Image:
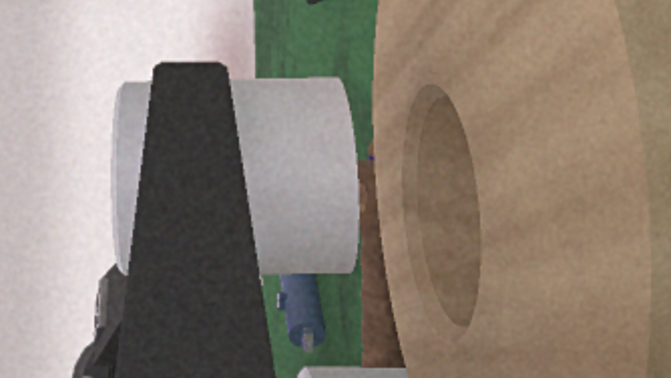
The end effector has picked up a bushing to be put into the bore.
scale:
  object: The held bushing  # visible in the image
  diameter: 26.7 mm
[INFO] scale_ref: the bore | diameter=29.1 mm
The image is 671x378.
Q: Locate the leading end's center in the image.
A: (341, 172)
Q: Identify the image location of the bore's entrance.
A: (435, 207)
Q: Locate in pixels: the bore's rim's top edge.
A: (427, 97)
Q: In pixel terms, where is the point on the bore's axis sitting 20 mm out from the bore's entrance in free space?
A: (285, 206)
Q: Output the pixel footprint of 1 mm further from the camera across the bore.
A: 2.3
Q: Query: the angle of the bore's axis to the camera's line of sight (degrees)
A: 73°
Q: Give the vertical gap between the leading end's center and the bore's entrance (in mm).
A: 11.2 mm
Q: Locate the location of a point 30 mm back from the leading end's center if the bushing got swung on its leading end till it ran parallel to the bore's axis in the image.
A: (128, 170)
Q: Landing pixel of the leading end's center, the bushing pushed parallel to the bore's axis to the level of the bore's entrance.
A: (420, 173)
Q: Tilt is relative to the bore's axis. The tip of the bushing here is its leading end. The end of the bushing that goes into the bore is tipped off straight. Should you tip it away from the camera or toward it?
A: away
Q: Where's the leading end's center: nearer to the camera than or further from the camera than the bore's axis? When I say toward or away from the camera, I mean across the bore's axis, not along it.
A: further
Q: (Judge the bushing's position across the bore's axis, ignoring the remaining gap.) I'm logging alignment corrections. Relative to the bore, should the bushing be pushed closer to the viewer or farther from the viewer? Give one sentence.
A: It should be pushed closer to the viewer.
